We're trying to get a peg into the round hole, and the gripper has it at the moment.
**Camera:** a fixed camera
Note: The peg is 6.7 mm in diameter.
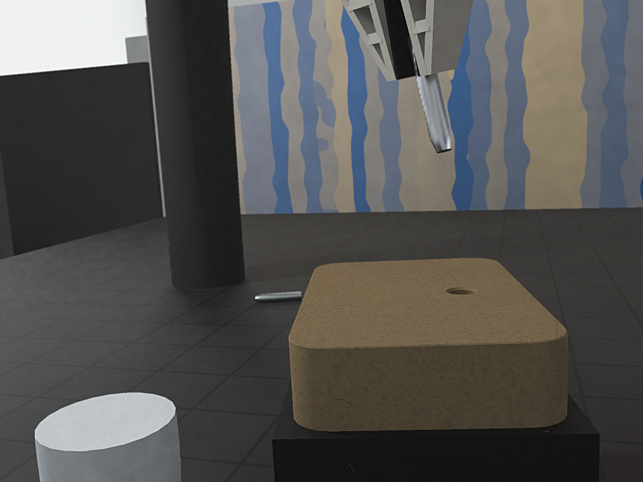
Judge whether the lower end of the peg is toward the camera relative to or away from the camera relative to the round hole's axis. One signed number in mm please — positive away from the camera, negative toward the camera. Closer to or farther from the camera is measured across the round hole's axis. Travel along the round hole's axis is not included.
0.7
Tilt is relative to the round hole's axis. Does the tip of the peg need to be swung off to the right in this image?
No.
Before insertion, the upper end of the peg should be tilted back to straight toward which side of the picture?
Right
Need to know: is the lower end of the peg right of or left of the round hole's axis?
left
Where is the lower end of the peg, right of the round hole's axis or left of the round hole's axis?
left
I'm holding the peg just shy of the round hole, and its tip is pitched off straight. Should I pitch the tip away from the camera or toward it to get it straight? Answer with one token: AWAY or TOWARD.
AWAY
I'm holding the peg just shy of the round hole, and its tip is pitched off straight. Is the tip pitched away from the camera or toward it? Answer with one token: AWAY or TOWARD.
TOWARD
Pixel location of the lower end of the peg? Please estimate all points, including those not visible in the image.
(444, 150)
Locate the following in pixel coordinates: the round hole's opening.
(461, 290)
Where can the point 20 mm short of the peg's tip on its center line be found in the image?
(429, 85)
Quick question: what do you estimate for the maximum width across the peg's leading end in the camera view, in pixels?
16 px
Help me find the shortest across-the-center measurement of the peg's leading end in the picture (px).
3 px
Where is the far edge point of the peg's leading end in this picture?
(444, 152)
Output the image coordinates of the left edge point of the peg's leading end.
(436, 152)
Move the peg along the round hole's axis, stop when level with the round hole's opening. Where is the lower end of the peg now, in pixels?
(447, 290)
